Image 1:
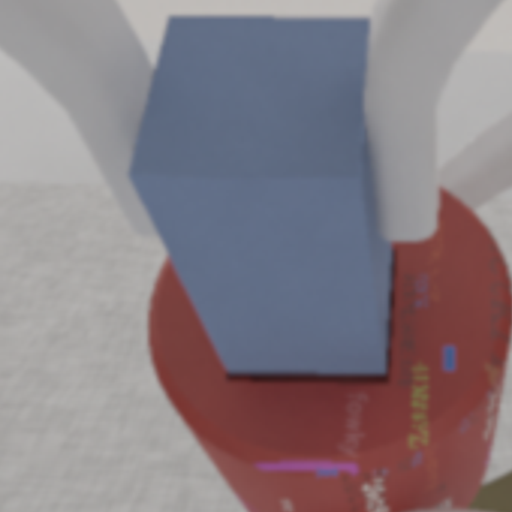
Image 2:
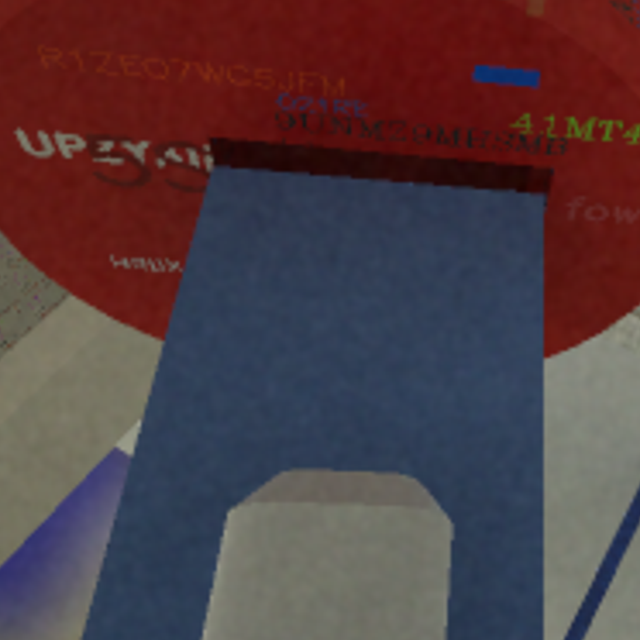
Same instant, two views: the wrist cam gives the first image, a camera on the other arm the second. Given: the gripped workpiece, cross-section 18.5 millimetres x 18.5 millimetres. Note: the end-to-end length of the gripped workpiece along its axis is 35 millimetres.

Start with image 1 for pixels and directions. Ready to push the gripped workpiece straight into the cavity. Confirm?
Yes. It's lined up and straight, so guide it straight in.
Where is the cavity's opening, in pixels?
(314, 311)
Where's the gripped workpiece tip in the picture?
(313, 305)
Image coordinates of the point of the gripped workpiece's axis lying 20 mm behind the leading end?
(287, 203)
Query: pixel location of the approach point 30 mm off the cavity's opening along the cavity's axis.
(272, 145)
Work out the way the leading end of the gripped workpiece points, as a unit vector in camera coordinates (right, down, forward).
[0.00, 0.47, 0.88]
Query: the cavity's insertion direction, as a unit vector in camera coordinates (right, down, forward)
[0.00, 0.47, 0.88]
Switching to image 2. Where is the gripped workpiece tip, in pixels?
(383, 268)
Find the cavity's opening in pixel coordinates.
(386, 249)
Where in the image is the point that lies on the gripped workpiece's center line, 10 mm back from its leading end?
(365, 411)
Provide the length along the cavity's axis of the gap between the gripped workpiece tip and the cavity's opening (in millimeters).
2
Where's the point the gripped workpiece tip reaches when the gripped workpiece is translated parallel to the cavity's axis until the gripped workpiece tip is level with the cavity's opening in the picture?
(386, 249)
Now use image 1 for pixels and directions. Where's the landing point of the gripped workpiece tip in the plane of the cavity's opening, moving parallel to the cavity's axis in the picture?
(314, 311)
